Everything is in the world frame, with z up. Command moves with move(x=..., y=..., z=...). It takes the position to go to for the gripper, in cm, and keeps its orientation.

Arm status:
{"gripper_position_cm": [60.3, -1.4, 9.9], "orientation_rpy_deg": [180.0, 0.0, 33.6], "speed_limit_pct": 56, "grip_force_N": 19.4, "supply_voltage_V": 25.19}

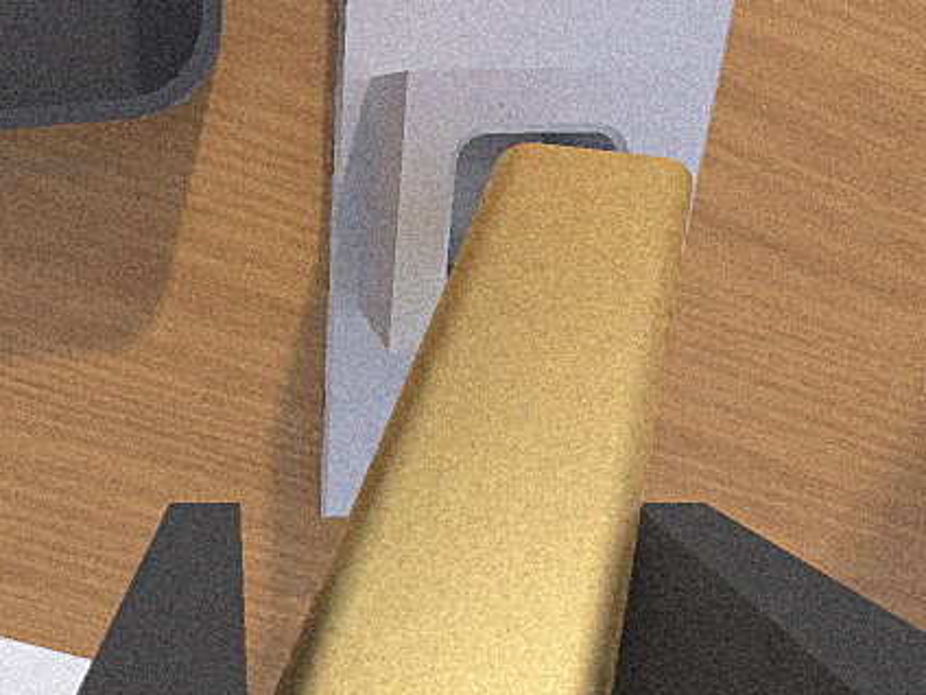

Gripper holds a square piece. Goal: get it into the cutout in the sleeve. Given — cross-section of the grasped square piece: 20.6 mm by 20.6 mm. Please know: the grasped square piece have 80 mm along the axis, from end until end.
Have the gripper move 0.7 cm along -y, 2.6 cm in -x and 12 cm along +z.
move(x=57.7, y=-2.1, z=21.9)

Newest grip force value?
19.4 N
